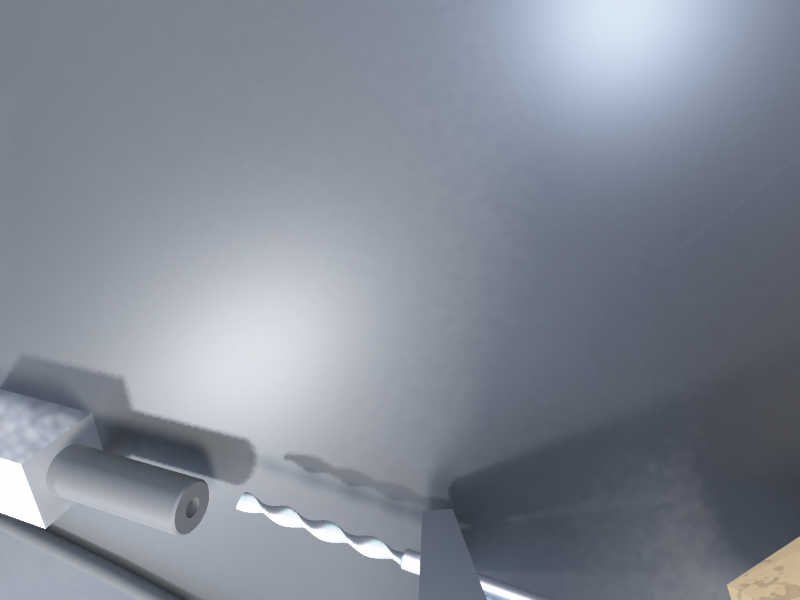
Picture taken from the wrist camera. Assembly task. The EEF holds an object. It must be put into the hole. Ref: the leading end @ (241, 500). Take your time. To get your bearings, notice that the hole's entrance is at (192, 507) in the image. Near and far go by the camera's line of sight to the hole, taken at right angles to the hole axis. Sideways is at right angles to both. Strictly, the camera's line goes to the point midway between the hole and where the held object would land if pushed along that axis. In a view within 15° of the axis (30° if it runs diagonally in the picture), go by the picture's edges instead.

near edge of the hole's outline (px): (187, 506)
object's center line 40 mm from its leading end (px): (468, 581)
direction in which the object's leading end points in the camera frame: [-0.94, -0.21, 0.28]
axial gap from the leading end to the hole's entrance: 11 mm
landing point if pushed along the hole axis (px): (190, 485)
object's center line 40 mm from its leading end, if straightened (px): (469, 567)
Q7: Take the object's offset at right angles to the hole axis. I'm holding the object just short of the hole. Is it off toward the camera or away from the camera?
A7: It's off toward the camera.
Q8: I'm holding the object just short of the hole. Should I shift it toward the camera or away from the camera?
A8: I should shift it away from the camera.
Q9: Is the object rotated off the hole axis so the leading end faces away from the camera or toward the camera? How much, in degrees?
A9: toward, 4°
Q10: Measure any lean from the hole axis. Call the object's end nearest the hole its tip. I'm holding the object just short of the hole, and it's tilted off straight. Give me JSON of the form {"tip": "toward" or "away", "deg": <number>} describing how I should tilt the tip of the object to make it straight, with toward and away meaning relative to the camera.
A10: {"tip": "away", "deg": 4}
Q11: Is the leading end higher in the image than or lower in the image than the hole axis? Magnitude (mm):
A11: higher, 3 mm
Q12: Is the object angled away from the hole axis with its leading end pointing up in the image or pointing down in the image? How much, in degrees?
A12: up, 3°
